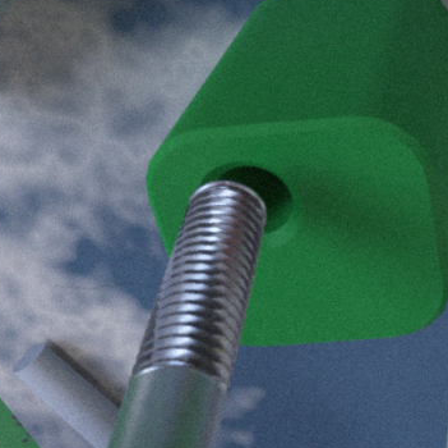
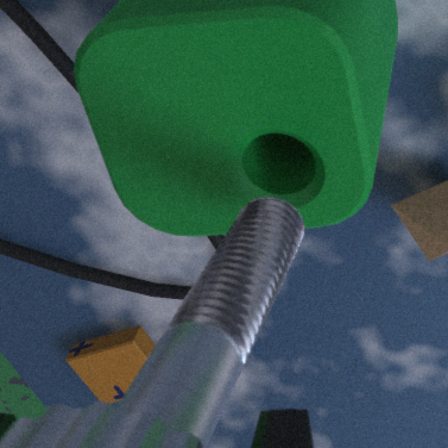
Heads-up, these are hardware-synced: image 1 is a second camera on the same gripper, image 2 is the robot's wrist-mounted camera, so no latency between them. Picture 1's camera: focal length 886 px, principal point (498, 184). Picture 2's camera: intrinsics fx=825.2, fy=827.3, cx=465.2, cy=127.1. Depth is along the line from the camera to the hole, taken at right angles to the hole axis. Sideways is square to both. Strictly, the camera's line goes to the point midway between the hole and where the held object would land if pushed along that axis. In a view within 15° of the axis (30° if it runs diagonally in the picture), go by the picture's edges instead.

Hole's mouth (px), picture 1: (249, 207)
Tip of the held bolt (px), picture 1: (228, 209)
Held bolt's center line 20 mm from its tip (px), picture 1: (202, 302)
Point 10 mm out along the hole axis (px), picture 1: (234, 241)
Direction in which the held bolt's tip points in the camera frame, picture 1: [-0.06, -0.62, 0.79]
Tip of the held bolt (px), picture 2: (272, 224)
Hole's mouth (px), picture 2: (277, 170)
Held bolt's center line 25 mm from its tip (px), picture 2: (225, 309)
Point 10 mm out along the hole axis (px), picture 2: (265, 203)
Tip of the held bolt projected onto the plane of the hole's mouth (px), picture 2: (282, 194)
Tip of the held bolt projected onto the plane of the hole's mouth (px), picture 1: (243, 179)

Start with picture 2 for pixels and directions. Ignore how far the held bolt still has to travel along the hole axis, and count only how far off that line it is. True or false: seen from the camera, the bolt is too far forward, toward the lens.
False

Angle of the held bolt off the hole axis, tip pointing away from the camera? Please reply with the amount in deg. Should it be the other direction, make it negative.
6

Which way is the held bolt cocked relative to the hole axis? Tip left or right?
Right

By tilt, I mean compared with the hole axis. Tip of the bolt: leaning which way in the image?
Right

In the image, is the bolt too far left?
No
